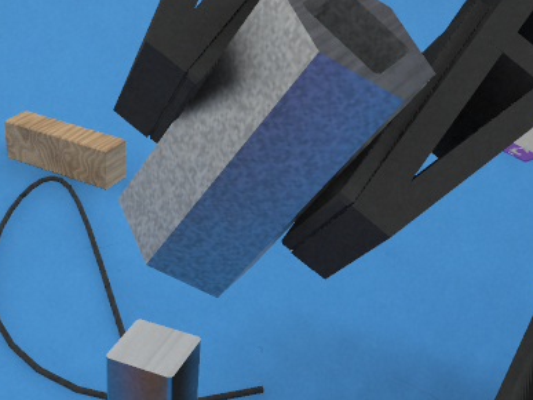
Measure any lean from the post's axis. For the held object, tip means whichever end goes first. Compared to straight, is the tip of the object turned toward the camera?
No
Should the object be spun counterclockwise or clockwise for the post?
Counterclockwise
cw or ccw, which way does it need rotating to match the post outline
ccw
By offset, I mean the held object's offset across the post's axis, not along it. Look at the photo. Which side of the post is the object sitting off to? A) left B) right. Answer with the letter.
B
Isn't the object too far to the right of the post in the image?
Yes
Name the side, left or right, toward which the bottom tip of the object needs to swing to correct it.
right
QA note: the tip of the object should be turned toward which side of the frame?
Right
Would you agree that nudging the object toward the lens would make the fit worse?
No
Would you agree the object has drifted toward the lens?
No
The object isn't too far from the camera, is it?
Yes, it is.
